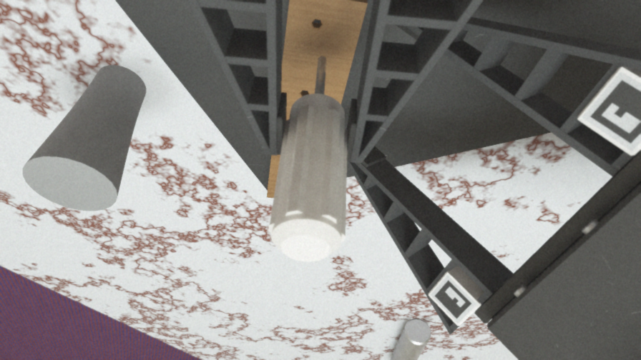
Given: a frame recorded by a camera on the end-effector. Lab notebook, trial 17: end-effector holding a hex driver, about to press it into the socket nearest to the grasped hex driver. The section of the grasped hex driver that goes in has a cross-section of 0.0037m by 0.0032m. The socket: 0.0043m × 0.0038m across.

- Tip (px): x=322, y=59
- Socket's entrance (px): x=316, y=24
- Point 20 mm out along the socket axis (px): x=314, y=53
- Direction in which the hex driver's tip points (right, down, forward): [0.06, -0.75, 0.66]
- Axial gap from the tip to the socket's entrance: 11.7 mm
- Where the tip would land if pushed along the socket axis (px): x=323, y=42

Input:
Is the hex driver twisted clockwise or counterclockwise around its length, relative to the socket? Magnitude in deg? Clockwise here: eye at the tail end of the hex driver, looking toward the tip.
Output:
Can't tell exactly from this view: somewhere between 16° clockwise and 13° counterclockwise. A closer look or another angle would help.

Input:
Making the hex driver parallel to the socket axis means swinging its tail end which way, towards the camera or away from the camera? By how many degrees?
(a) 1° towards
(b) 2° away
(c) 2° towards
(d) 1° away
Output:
b

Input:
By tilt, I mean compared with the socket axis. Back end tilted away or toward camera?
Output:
toward

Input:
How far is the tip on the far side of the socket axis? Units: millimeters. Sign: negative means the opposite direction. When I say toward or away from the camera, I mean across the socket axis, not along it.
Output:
8.5

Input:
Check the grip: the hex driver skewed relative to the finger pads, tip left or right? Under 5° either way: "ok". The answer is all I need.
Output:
ok

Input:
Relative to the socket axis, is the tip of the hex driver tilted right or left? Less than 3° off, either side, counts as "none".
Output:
none
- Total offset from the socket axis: 9.0 mm
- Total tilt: 2°
